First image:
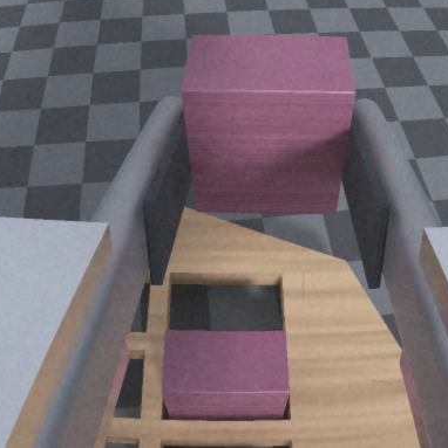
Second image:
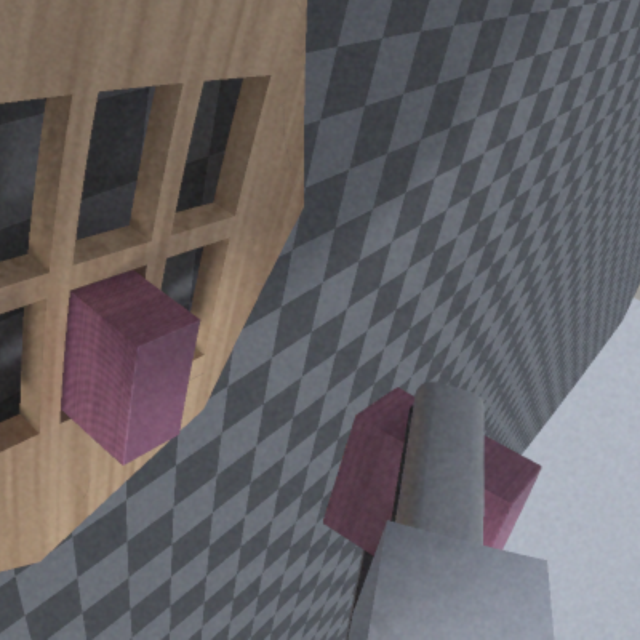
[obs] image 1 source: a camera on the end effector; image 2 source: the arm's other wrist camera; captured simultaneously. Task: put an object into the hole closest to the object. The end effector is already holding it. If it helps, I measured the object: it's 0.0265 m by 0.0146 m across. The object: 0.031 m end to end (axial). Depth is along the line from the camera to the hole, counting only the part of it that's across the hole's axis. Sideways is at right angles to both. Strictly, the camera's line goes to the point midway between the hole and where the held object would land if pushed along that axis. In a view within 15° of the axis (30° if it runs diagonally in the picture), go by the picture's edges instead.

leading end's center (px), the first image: [266, 184]
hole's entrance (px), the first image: [225, 302]
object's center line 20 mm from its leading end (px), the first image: [268, 111]
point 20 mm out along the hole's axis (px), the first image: [225, 262]
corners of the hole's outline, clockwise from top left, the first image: [169, 272], [282, 273], [285, 333], [165, 333]
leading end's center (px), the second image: [358, 455]
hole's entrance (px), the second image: [186, 310]
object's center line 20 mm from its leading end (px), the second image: [449, 509]
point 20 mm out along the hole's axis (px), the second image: [259, 363]
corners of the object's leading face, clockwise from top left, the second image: [355, 414], [396, 386], [361, 490], [321, 522]
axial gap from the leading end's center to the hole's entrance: 44.0 mm
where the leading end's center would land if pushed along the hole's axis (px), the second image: [191, 338]
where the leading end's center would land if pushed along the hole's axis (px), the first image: [257, 291]
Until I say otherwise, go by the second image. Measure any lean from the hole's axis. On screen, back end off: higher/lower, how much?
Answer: Higher, 2°
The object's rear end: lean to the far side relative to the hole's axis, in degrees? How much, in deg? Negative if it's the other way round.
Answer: -2
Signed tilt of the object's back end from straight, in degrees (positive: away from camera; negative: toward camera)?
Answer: -2°
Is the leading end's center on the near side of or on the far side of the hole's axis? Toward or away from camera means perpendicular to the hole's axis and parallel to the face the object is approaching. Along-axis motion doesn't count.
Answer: far side
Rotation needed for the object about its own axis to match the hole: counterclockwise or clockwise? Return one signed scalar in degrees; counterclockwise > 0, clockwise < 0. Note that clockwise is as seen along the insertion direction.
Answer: 3
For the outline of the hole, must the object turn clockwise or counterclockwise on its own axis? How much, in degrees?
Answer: 3° counterclockwise
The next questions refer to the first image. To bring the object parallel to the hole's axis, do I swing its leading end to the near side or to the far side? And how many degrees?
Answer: 0°
